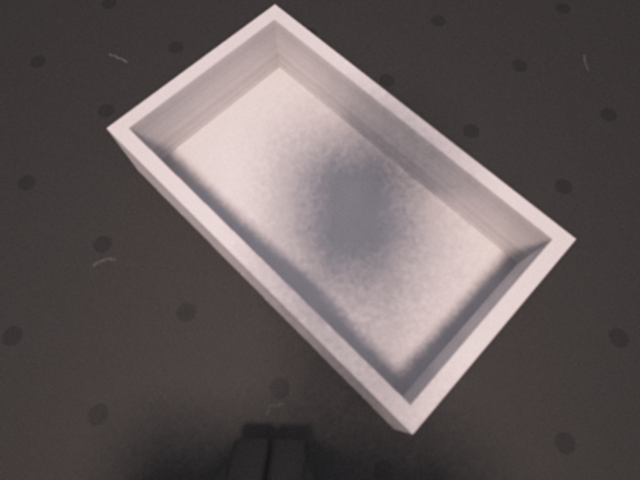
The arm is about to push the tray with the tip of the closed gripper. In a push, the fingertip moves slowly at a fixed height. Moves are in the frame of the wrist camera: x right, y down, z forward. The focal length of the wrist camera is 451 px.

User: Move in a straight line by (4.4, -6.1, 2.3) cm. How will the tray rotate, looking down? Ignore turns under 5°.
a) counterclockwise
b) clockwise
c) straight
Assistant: a

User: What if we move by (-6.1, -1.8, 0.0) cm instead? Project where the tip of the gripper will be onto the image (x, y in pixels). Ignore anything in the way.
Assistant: (17, 386)
